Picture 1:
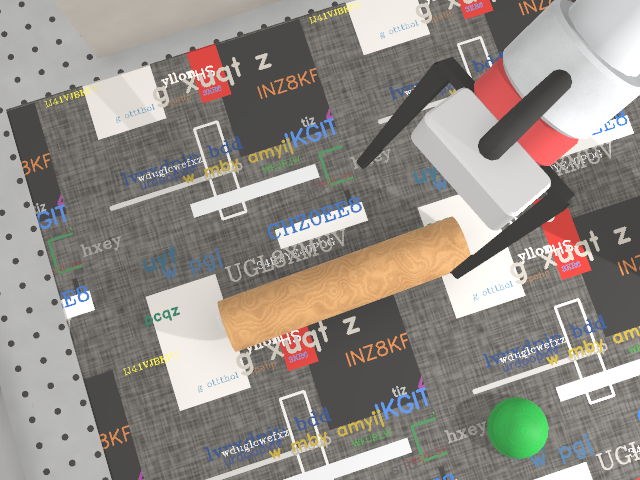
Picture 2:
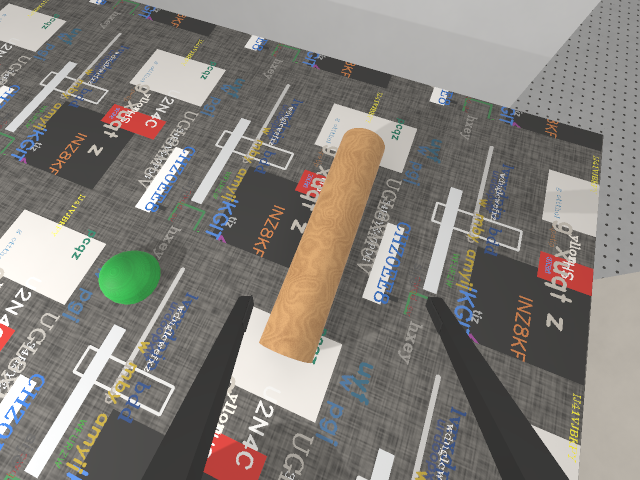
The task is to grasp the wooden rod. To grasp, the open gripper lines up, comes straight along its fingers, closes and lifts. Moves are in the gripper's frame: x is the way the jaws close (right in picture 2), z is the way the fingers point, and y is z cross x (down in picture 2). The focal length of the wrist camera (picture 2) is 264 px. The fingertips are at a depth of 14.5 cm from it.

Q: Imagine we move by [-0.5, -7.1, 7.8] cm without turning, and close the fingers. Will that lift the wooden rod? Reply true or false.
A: false

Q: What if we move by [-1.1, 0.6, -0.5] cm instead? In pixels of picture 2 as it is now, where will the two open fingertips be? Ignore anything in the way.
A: [232, 314] and [407, 316]

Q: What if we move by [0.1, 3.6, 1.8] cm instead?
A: [268, 319] and [408, 320]

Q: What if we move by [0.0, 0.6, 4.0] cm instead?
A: [267, 264] and [405, 265]

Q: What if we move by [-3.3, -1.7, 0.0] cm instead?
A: [185, 274] and [369, 276]

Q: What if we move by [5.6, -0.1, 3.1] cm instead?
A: [350, 264] and [498, 265]

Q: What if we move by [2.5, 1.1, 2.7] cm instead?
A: [302, 283] and [447, 284]

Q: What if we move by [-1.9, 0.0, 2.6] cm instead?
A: [232, 270] and [382, 271]

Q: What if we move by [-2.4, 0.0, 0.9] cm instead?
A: [214, 288] and [379, 289]
